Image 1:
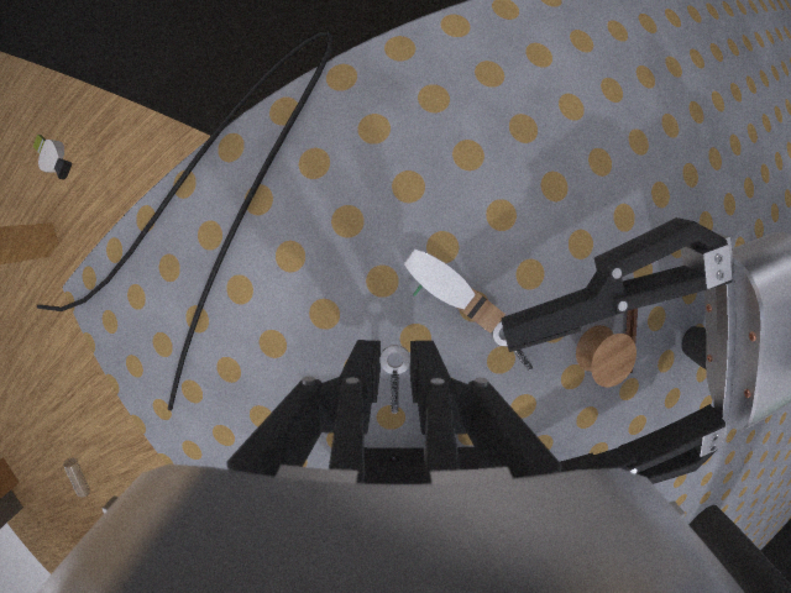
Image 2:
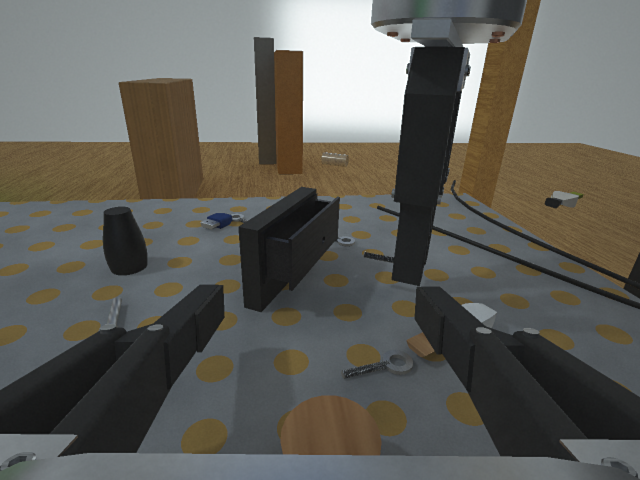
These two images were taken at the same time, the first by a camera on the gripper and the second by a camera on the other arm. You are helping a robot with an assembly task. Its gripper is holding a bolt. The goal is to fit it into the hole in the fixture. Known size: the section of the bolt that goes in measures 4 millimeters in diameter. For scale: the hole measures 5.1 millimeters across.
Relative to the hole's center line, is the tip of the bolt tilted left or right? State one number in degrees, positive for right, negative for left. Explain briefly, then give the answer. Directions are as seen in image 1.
Tip at [394, 411]
30 mm back along its center line: [395, 357]
If it were straight, that would be at [395, 357]
The difference has a component of 0.0 px left
At about 2.09 px/mm, that's 0.0 / 2.09 = 0.0 mm
Its rear end leans asin(0.0 / 30) = 0° that way
Answer: 0
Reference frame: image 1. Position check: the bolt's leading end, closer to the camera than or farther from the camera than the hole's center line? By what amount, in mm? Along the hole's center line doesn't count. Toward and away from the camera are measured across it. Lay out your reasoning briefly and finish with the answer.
Image 1: tip at [394, 411], hole at [394, 459]
Image 2: tip at [364, 254], hole at [323, 239]
Let g be the gap along the axis, d the offset away from image 1's camera, and s the offset to the right in image 1
s ≈ 0.0 mm
In image 1 it looks 24.9 mm out along the axis: 0.79 g + 0.61 d = 24.9
In image 2 it looks 4.2 mm across the axis (down is positive): 0.9 d + 0.45 s = 4.2
Solving: g = 27.9 mm, d = 4.7 mm
Answer: farther, 4.7 mm
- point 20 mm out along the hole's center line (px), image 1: [394, 429]
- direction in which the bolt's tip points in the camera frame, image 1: [-0.01, 0.98, 0.19]
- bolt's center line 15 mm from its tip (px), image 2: [387, 259]
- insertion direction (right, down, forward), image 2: [-0.93, -0.18, 0.32]
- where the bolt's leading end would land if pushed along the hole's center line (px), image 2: [323, 246]
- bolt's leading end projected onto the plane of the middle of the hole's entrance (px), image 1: [394, 454]
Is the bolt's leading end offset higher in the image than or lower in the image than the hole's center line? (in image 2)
lower
